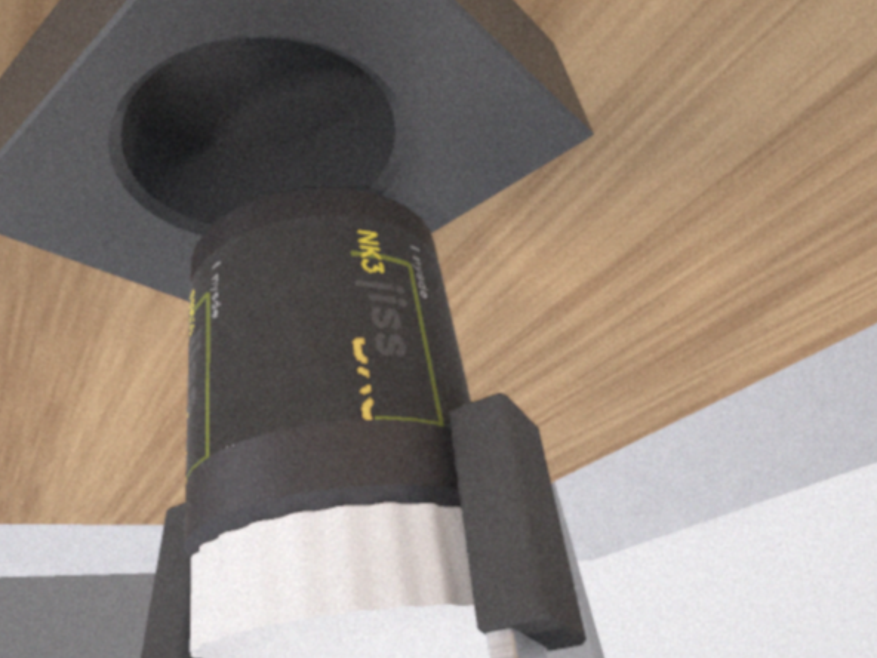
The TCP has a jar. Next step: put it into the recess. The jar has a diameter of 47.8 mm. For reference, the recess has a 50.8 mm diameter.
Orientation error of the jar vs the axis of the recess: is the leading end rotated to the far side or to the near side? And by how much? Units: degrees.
1 deg to the far side
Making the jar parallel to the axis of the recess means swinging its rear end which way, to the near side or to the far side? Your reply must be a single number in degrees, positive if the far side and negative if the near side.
+1
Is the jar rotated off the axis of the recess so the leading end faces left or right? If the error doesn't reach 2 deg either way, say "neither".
neither
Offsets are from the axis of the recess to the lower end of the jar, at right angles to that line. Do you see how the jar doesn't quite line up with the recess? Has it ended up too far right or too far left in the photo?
It's ended up too far right.
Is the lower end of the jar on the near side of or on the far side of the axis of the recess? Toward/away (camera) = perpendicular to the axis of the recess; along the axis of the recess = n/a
Far side
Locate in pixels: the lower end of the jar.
[313, 259]
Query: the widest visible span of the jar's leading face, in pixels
222
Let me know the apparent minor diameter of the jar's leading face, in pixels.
128
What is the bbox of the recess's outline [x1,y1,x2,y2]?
[120, 46, 396, 236]
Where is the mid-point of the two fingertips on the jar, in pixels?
[336, 471]
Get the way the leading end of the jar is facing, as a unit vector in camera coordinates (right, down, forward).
[-0.10, -0.81, 0.58]
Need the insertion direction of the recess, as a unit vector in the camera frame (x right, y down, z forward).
[-0.11, -0.82, 0.56]
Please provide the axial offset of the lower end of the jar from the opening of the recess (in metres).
0.012
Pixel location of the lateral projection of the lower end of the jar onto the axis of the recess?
[265, 207]
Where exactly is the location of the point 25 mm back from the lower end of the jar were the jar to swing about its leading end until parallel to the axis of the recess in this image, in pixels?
[326, 375]
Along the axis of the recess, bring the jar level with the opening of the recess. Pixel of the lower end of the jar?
[308, 211]
